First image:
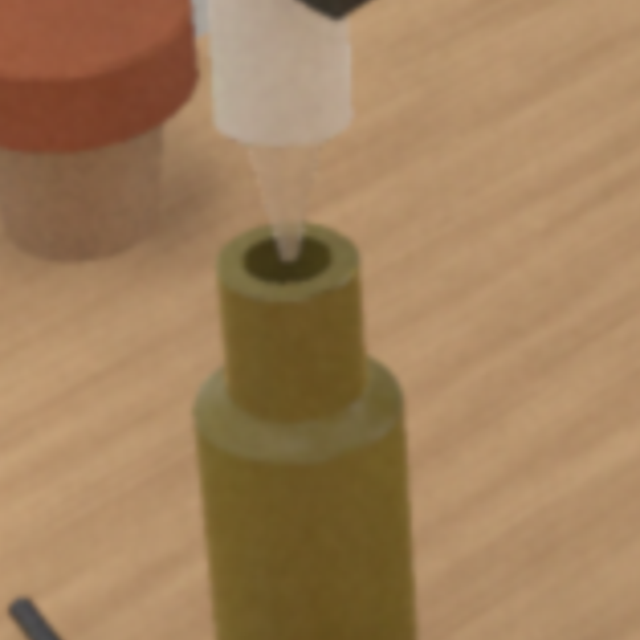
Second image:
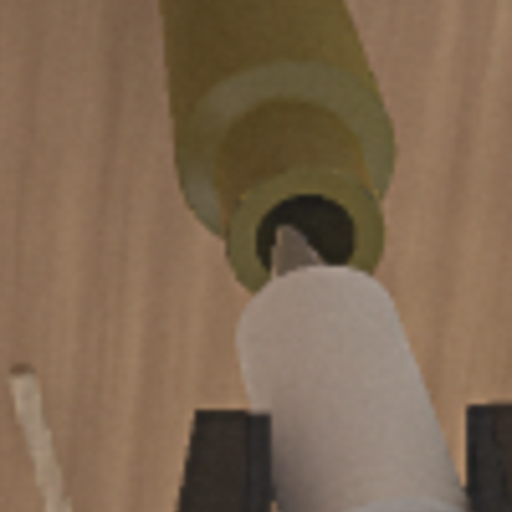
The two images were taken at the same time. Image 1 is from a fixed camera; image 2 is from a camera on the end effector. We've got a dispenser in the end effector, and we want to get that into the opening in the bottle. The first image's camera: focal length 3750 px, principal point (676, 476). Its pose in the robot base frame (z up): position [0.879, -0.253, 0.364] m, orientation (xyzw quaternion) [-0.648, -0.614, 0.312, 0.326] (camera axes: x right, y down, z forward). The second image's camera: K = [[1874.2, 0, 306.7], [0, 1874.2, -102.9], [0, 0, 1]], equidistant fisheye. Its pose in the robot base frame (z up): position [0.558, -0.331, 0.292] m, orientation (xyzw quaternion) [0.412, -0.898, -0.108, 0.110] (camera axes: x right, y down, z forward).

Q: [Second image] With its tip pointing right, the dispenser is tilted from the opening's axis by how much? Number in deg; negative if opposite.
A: -3
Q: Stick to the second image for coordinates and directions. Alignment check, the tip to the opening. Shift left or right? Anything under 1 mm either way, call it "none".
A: right
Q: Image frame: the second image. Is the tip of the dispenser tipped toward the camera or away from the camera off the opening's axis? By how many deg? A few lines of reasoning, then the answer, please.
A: If it were straight, the dispenser would be seen about 27° from end-on
It's seen about 35° from end-on
Its rear end leans 35 - 27 = 8° away from the camera, so its tip points toward the camera
=> 8° toward
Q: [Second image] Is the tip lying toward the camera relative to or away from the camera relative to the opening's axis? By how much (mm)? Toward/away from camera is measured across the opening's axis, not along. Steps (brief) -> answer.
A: The second image: tip at (285, 232), opening at (306, 240)
The first image: tip at (288, 257), opening at (287, 259)
Let g be the gap along the axis, d the offset away from the second image's camera, and s the offset to the right in the second image
s ≈ -2.1 mm
In the second image it looks -1.4 mm out along the axis: 0.47 g + 0.89 d + 0.01 s = -1.4
In the first image it looks 0.2 mm out along the axis: 0.84 g + 0.46 d + 0.29 s = 0.2
Solving: g = 2.5 mm, d = -2.9 mm
=> 2.9 mm toward
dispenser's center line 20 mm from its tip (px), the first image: (282, 113)
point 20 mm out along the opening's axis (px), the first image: (277, 126)
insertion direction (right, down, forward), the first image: [0.00, 0.81, 0.59]
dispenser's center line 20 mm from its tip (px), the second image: (318, 336)
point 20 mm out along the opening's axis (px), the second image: (326, 324)
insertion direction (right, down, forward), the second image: [-0.11, -0.28, 0.95]
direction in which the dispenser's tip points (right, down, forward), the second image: [-0.18, -0.40, 0.90]
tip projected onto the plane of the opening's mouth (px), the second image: (283, 222)
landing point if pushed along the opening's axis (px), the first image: (290, 274)
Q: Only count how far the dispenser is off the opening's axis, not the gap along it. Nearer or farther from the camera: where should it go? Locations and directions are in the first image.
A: farther
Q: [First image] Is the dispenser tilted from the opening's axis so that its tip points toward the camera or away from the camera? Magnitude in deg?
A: 8° toward
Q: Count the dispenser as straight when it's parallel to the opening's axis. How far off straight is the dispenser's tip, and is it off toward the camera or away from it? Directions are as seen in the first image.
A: 8°, toward the camera
